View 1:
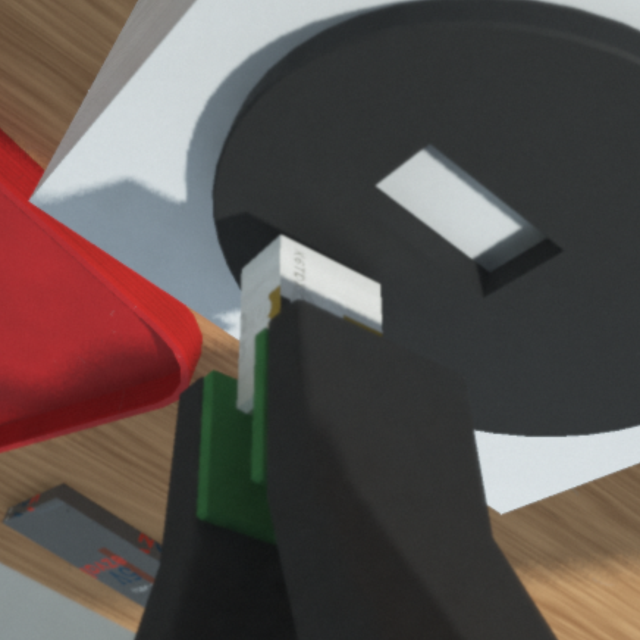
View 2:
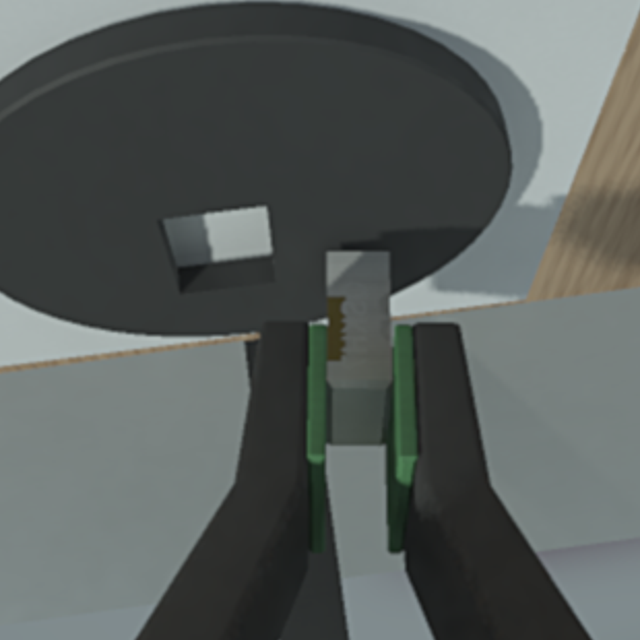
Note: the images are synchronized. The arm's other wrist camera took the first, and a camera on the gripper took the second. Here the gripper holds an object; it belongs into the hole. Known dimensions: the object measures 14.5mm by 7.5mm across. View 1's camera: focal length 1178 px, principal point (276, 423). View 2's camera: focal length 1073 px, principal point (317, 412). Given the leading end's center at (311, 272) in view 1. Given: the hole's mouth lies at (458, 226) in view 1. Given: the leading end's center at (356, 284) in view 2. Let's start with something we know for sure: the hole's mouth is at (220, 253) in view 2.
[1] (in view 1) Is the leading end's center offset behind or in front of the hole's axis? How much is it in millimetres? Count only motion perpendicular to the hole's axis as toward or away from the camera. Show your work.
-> View 1: leading end at (311, 272), hole at (458, 226)
View 2: leading end at (356, 284), hole at (220, 253)
Let g be the gap along the axis, d the offset away from view 1's camera, and s the offset to the right in view 1
s ≈ -14.3 mm
In view 1 it looks 9.2 mm out along the axis: 0.73 g + 0.68 d + 0.05 s = 9.2
In view 2 it looks 5.7 mm out along the axis: 0.88 g - 0.24 d - 0.41 s = 5.7
Solving: g = 2.9 mm, d = 11.4 mm
Answer: 11.4 mm behind

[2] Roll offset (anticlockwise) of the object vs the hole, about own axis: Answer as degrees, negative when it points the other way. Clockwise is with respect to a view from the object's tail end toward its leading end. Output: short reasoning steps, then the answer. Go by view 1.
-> Across its leading end, its midline runs from (266, 250) to (354, 293)
Matched to the hole, that would run from (265, 250) to (355, 292)
So it's rolled about 2° clockwise
Answer: -2

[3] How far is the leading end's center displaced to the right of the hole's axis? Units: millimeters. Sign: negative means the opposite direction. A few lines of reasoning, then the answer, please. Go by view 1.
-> Leading end at (311, 272), hole at (458, 226)
Gap along the axis ≈ 2.9 mm
Pushed straight in, it lands at (317, 254)
Its miss has a component of 125.9 px to the left
Scale that way ≈ 8.8 px/mm
Offset = 125.9 / 8.8 = 14.3 mm
Answer: -14.3

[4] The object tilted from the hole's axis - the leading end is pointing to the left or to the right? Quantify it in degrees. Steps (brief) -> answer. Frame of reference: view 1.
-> Leading end at (311, 272)
10 mm back along its center line: (311, 341)
If it were straight, that would be at (288, 338)
The difference has a component of 23.4 px to the right
At about 8.9 px/mm, that's 23.4 / 8.9 = 2.6 mm
Its tail end leans asin(2.6 / 10) = 15° that way, so its leading end points to the left
Answer: 15° left

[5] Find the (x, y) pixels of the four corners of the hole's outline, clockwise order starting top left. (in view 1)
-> (354, 201), (429, 144), (564, 250), (483, 297)

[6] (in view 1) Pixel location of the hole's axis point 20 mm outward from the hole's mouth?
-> (420, 368)

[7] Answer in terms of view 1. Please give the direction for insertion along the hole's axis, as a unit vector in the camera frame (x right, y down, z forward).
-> [0.27, -0.80, 0.53]

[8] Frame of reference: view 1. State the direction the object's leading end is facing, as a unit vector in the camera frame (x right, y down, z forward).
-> [0.01, -0.85, 0.53]

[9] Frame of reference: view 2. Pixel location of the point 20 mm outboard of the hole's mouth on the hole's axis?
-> (237, 404)

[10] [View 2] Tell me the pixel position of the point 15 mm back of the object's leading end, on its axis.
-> (357, 380)

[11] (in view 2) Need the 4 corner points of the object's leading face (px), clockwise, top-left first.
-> (333, 250), (382, 251), (377, 315), (332, 314)

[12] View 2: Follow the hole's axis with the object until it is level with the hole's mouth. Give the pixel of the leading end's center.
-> (353, 264)

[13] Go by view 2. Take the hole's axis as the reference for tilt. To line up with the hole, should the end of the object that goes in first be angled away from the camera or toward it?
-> toward

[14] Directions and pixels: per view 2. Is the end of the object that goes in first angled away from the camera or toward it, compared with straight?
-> away
